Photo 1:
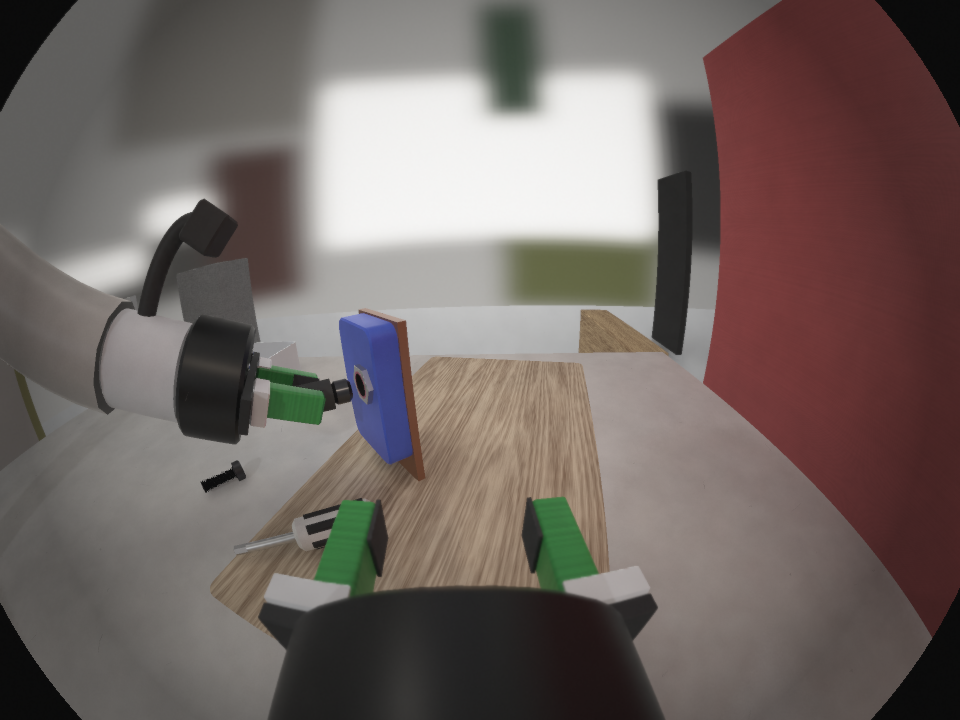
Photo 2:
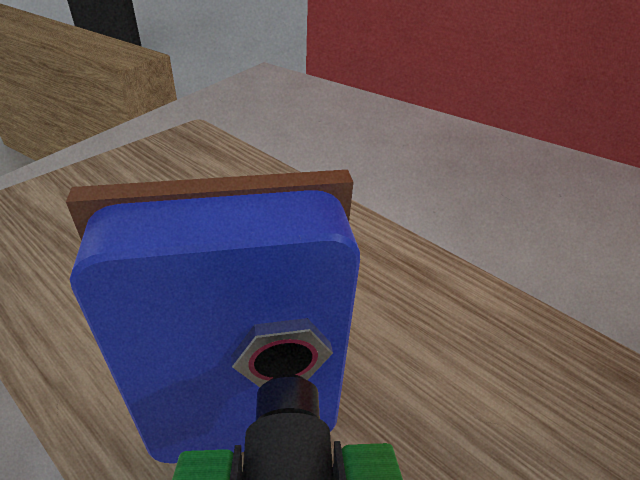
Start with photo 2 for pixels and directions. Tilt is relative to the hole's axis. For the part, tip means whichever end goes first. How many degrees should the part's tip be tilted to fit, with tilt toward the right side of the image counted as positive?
-7°
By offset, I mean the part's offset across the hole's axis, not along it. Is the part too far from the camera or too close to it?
Too far from the camera, by 1 mm.
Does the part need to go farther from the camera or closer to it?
Closer to the camera, by 1 mm.
